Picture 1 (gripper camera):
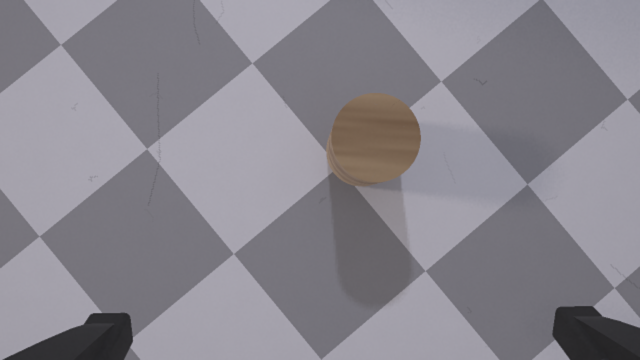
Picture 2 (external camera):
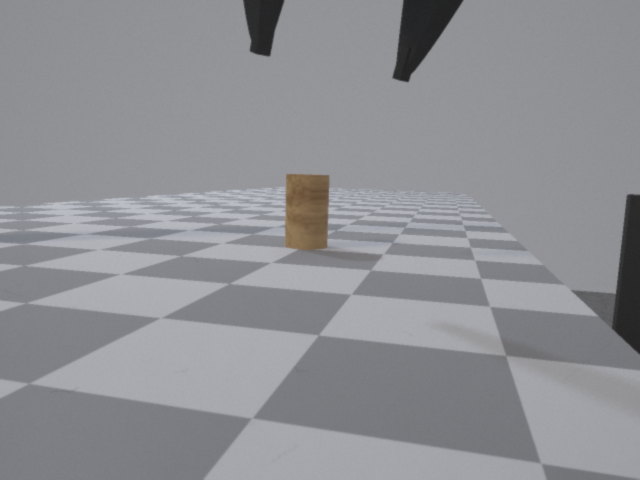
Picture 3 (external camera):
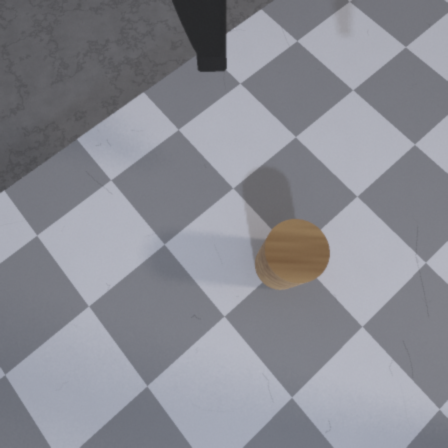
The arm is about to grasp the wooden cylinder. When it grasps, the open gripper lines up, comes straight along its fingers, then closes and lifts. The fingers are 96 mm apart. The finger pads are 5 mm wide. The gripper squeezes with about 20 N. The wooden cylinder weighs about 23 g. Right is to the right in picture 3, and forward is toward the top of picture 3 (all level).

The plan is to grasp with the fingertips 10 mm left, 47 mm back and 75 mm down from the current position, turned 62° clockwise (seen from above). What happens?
It's held firmly, and lifts cleanly.
